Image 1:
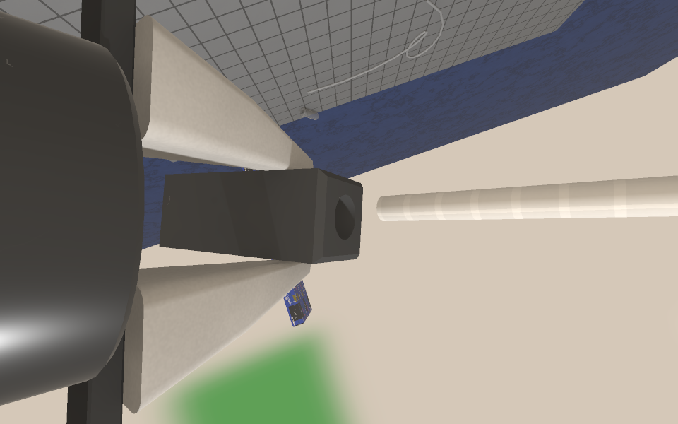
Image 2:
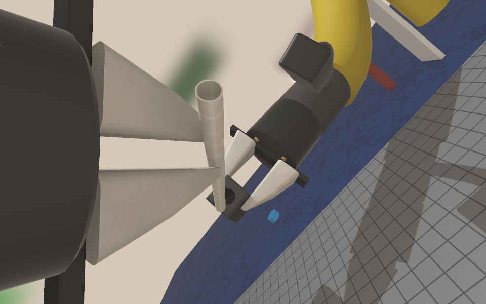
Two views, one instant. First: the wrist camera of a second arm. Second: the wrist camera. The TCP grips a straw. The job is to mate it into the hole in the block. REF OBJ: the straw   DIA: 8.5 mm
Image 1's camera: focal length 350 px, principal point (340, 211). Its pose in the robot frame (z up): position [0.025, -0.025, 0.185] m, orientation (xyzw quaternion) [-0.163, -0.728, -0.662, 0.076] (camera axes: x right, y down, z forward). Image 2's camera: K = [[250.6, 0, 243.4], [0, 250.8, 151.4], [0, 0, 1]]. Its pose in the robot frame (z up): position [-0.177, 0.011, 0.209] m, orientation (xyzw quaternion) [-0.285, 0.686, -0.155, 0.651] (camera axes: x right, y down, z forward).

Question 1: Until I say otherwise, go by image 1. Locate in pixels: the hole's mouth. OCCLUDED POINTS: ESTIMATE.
(345, 217)
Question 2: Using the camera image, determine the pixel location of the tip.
(383, 208)
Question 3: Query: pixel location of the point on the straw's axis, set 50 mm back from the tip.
(557, 201)
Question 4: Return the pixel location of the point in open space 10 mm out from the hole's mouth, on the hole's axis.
(374, 218)
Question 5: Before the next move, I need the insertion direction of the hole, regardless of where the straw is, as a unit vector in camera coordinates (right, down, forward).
[-0.88, -0.02, 0.47]
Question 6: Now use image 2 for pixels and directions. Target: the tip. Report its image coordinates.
(220, 207)
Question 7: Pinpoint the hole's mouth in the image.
(227, 196)
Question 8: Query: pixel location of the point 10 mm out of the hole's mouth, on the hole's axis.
(225, 194)
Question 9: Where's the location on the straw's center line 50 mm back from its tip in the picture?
(218, 190)
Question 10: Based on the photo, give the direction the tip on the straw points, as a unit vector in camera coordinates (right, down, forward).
[-0.06, 0.43, 0.90]
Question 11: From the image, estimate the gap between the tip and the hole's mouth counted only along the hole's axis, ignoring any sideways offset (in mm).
9 mm
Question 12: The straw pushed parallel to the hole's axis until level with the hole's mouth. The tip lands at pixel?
(222, 208)
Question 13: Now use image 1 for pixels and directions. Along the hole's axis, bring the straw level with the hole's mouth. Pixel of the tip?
(360, 208)
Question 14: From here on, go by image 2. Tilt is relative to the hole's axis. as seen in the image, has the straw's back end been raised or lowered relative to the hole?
it's been raised.
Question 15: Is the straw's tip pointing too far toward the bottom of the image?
Yes
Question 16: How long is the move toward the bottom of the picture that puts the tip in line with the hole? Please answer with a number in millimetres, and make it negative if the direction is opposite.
-10
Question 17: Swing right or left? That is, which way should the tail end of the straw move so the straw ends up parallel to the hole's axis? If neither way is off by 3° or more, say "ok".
left
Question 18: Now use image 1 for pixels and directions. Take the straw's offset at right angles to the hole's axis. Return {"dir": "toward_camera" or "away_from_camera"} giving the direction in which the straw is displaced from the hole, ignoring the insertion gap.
{"dir": "away_from_camera"}
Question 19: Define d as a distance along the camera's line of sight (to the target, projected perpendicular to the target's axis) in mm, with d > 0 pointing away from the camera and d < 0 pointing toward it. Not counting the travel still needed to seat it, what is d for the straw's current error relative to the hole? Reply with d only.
11
